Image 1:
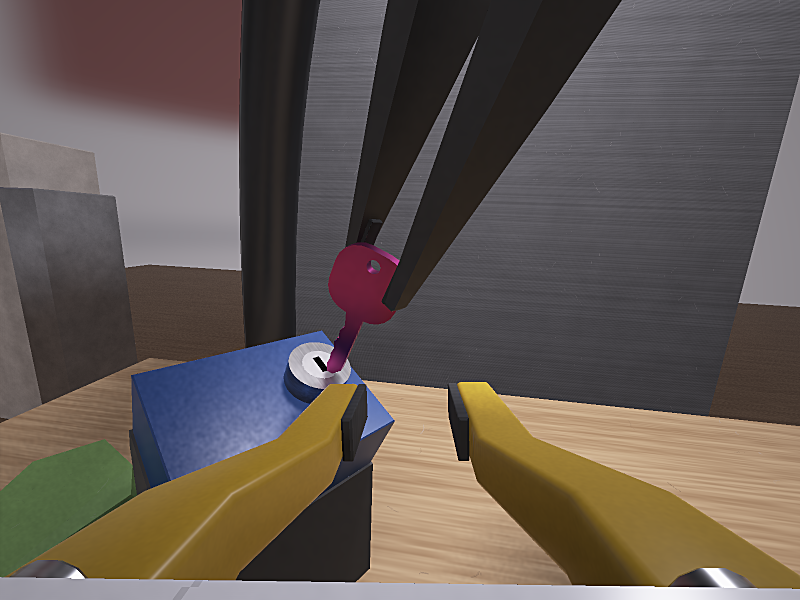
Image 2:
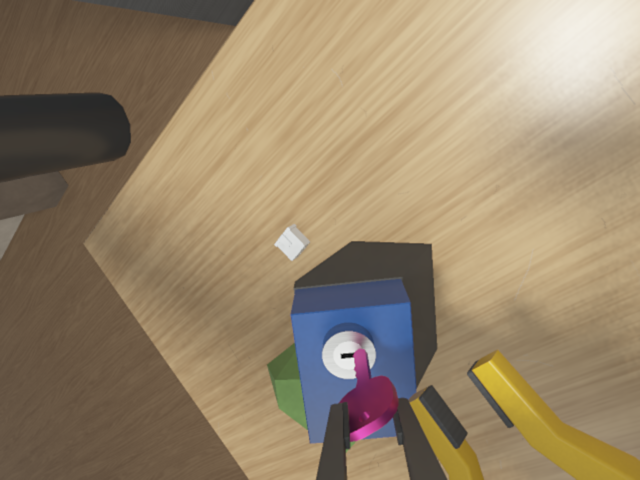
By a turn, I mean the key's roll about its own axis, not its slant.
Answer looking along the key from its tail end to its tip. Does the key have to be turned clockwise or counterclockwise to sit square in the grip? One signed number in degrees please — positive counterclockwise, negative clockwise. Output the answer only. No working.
-28
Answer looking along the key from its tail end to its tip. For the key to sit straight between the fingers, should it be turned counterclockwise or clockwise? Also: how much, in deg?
Clockwise, 28°
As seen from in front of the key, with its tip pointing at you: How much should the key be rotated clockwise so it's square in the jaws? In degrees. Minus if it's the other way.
-28
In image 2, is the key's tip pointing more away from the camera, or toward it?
Away
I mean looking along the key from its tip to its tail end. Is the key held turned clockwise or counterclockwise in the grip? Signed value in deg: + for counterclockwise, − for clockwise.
-28
